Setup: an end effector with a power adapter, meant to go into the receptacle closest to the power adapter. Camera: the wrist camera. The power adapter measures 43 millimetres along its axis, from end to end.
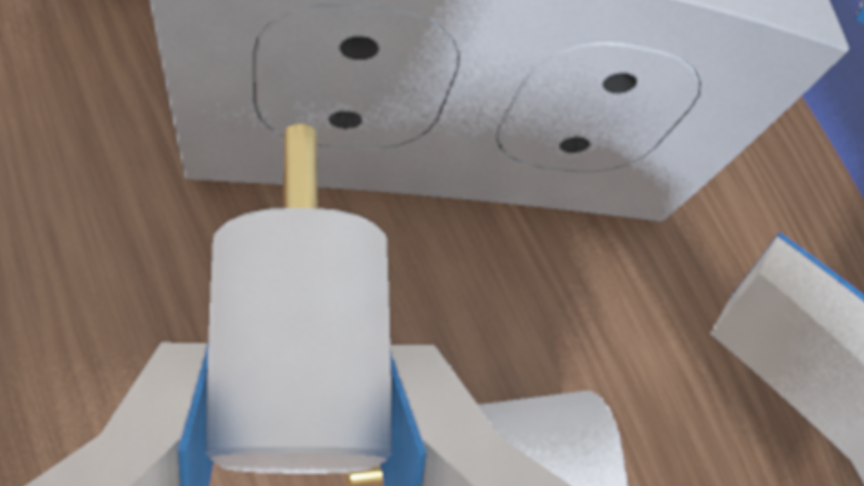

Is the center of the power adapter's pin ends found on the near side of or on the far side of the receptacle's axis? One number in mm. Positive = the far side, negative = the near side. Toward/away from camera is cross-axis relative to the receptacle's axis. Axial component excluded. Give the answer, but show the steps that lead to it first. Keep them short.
Tip at (298, 163), receptacle at (351, 86)
Gap along the axis ≈ 12.8 mm
Pushed straight in, it lands at (302, 92)
Its miss has a component of 7.4 px to the far side
Scale that way ≈ 3.74 px/mm
Offset = 7.4 / 3.74 = 2.0 mm
Final answer: 2.0
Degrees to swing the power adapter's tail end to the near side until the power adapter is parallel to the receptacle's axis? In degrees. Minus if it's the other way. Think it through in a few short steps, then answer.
Tip at (298, 163)
30 mm back along its center line: (298, 364)
If it were straight, that would be at (287, 363)
The difference has a component of 1.2 px to the far side
At about 1.77 px/mm, that's 1.2 / 1.77 = 0.7 mm
Its tail end leans asin(0.7 / 30) = 1° that way, so its tip points to the near side
Final answer: 1
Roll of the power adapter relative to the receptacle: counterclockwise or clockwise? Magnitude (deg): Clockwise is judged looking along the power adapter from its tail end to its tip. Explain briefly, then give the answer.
Across its tip, its midline runs from (284, 162) to (313, 163)
Matched to the receptacle, that would run from (284, 162) to (312, 163)
So it's rolled about 2° counterclockwise
Final answer: counterclockwise, 2 degrees
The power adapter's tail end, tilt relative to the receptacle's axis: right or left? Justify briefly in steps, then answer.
Tip at (298, 163)
30 mm back along its center line: (298, 364)
If it were straight, that would be at (287, 363)
The difference has a component of 10.6 px right
At about 7.56 px/mm, that's 10.6 / 7.56 = 1.4 mm
Its tail end leans asin(1.4 / 30) = 3° that way, so its tip points left
Final answer: right
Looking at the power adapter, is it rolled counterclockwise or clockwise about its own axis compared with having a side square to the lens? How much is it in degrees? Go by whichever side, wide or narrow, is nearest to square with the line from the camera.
clockwise, 1 degree
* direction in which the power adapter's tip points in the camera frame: [0.02, -0.96, 0.28]
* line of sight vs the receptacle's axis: 54 degrees
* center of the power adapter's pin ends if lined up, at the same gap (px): (351, 158)
